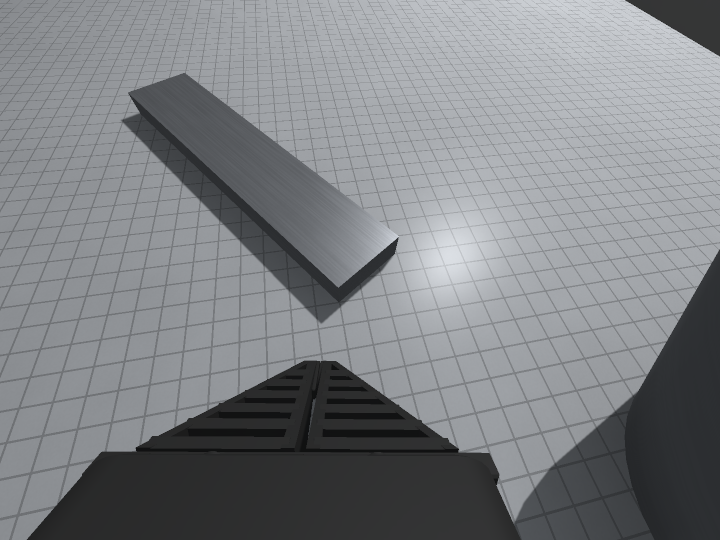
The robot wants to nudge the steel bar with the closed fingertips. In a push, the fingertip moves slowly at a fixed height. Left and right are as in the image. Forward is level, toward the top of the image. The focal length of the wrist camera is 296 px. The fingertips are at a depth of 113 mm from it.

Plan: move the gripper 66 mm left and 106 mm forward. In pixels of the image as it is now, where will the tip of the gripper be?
[215, 170]

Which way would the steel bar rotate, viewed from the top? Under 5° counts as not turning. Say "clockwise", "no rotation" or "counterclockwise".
no rotation

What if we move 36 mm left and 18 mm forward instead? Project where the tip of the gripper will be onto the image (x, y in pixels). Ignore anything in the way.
[234, 319]

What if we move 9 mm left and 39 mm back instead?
[281, 491]

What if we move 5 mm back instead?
[318, 378]

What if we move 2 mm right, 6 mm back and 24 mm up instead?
[320, 366]
